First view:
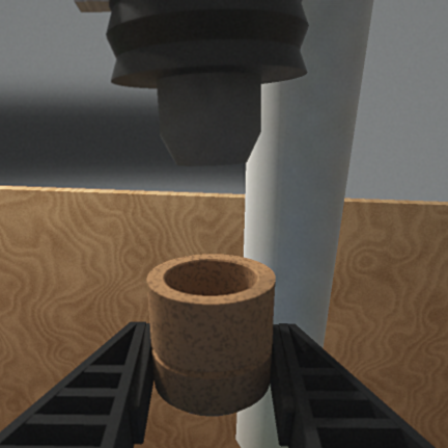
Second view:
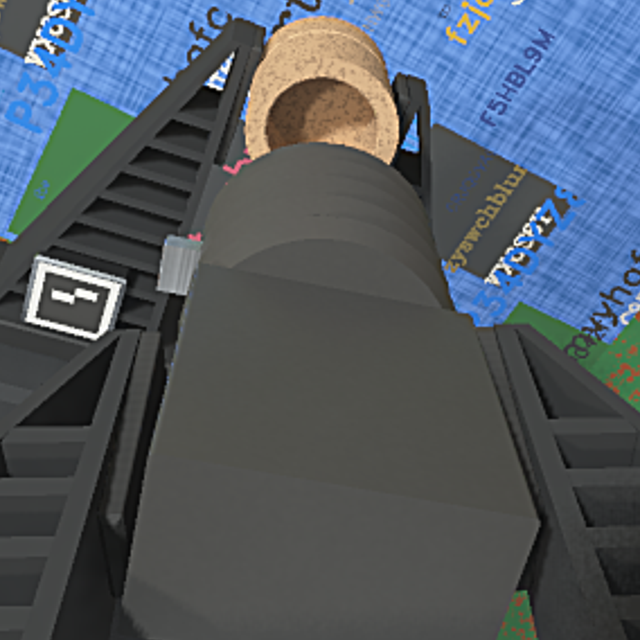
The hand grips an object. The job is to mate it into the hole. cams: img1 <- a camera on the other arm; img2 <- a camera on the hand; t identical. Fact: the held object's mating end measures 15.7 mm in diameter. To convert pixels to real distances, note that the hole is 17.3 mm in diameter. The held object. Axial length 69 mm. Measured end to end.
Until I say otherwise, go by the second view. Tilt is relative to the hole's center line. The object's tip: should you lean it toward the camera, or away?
toward
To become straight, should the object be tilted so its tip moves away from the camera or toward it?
It should be tilted so its tip moves toward the camera.
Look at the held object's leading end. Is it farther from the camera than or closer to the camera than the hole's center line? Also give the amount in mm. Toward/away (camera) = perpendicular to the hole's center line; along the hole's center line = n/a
Farther, 3.7 mm
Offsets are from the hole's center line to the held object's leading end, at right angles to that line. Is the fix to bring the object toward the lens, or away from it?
Toward the lens, 3.7 mm.
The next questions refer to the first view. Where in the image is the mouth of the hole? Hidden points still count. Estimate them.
x=211, y=275
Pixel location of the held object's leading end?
x=211, y=163
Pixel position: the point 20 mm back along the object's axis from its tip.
x=206, y=19
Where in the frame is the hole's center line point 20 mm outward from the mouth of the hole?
x=210, y=165
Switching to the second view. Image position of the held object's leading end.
x=316, y=216
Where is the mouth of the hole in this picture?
x=321, y=132
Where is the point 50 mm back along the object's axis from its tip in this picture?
x=320, y=425
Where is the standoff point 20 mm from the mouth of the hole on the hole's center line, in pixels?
x=323, y=188
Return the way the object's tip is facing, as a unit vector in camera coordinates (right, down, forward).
[-0.01, -0.39, 0.92]
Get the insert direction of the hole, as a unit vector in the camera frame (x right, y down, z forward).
[-0.01, -0.47, 0.88]
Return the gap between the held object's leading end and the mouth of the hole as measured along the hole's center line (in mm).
21.0 mm
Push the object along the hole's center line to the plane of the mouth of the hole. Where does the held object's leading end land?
x=315, y=154
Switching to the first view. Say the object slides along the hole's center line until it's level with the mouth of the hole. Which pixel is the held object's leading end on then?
x=212, y=284
